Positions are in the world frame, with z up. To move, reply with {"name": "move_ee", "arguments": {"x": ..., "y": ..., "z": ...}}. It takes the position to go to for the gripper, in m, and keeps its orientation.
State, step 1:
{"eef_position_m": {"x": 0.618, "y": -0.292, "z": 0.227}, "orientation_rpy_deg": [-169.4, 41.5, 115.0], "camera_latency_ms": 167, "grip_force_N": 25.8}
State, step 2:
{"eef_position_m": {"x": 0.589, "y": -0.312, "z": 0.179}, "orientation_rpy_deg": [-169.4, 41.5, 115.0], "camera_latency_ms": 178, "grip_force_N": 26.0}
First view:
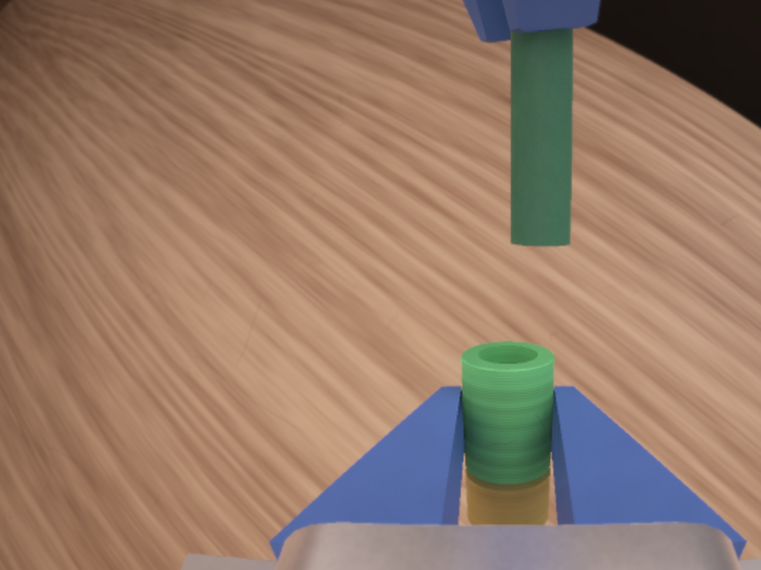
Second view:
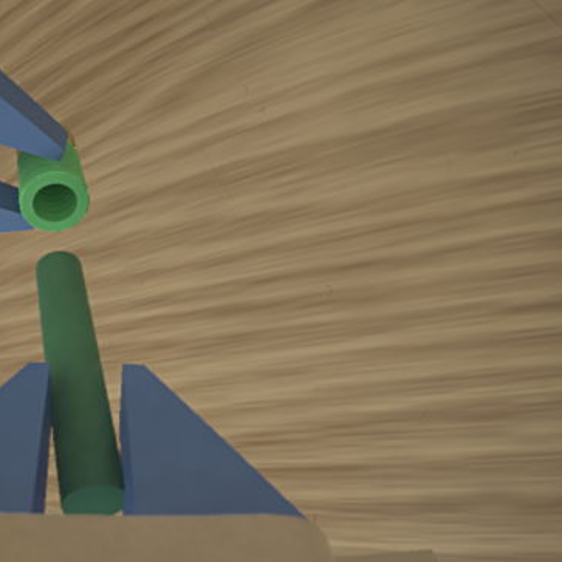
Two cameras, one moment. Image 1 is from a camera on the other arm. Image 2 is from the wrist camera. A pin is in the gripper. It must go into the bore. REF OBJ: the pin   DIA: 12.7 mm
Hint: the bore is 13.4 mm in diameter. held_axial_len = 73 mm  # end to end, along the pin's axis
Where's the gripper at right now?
{"x": 0.589, "y": -0.312, "z": 0.179}

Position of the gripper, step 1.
{"x": 0.618, "y": -0.292, "z": 0.227}

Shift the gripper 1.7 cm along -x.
{"name": "move_ee", "arguments": {"x": 0.572, "y": -0.312, "z": 0.179}}

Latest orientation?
[-169.4, 41.5, 115.0]
